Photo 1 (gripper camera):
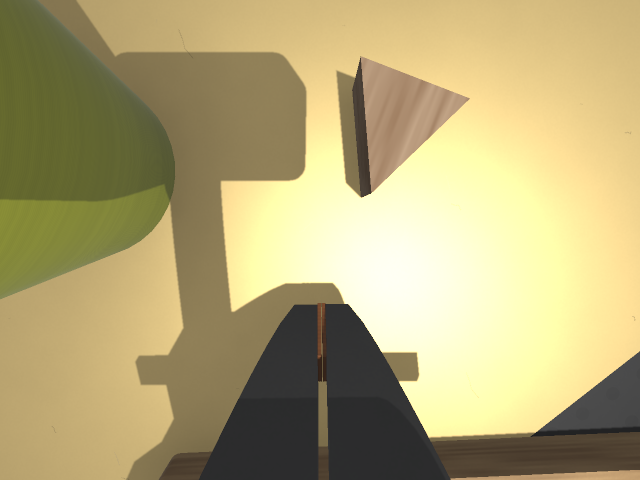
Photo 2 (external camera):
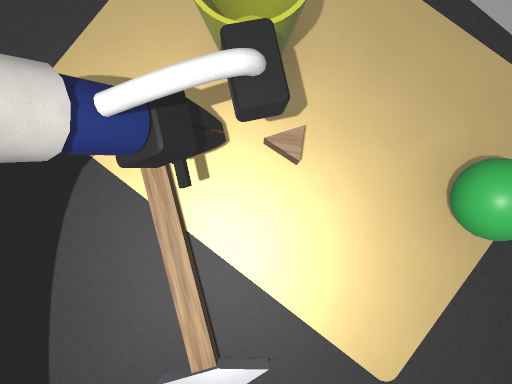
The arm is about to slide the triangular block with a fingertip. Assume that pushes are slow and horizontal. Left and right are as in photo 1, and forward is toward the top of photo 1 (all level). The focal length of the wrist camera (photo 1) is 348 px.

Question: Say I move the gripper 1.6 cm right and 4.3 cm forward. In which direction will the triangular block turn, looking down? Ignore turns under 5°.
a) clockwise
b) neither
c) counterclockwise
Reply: b
